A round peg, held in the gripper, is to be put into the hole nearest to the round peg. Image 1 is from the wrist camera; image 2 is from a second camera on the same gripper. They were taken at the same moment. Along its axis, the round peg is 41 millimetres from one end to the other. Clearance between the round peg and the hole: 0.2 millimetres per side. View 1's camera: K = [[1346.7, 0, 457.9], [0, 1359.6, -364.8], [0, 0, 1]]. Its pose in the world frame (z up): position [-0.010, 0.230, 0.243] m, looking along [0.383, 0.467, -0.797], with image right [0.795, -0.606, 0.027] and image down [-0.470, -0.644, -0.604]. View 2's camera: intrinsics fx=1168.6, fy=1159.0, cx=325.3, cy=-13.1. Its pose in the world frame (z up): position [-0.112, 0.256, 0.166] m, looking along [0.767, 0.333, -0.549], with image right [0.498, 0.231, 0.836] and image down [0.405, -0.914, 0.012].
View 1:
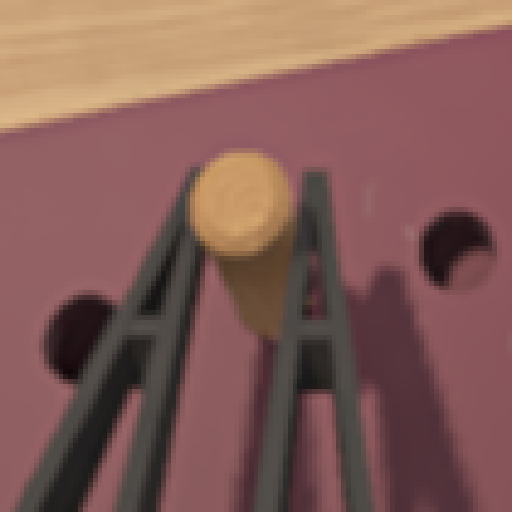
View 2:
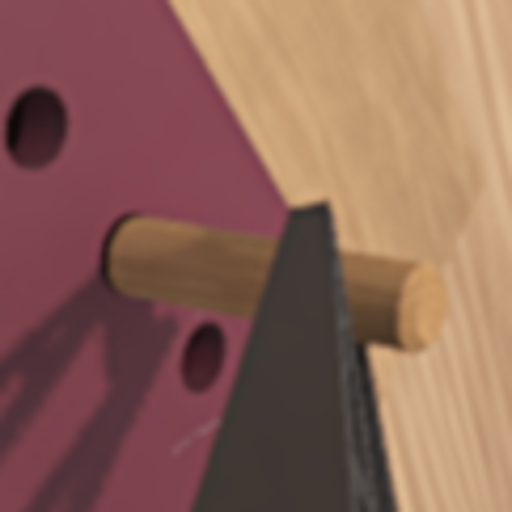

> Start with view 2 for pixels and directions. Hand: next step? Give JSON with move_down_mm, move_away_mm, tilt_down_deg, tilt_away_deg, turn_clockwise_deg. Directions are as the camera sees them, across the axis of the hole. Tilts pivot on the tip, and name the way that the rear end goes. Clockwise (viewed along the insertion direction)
{"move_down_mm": -0.2, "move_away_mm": 0.1, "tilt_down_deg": 0, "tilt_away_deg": 0, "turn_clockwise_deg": 0}
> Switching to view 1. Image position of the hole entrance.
[274, 293]
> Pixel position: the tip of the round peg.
[274, 295]
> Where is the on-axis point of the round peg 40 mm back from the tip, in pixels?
[240, 202]
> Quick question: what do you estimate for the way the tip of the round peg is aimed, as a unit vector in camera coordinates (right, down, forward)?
[-0.03, 0.60, 0.80]
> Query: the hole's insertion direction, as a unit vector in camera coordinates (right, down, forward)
[-0.03, 0.60, 0.80]
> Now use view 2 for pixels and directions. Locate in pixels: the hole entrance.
[127, 252]
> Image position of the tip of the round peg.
[127, 254]
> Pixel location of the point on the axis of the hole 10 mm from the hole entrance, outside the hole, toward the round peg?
[191, 264]
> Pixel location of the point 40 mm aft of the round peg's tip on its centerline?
[420, 308]
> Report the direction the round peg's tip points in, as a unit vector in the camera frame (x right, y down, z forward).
[-0.84, -0.01, 0.55]
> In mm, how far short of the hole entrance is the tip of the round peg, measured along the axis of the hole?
0.2 mm
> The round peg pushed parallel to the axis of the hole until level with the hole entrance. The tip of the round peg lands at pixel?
[126, 253]
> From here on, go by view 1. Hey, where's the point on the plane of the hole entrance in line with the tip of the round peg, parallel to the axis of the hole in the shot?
[275, 295]
